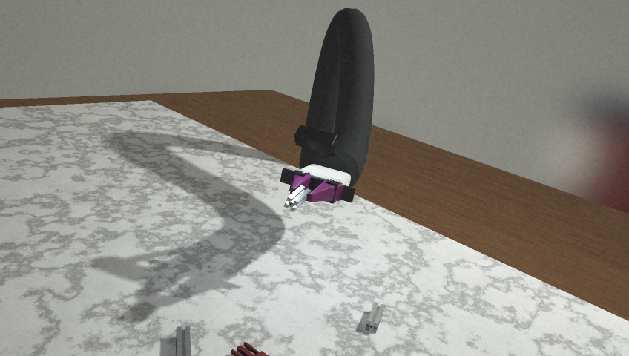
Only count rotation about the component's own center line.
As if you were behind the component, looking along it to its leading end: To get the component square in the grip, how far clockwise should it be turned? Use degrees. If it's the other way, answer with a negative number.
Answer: 13

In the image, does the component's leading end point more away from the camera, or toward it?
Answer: Toward
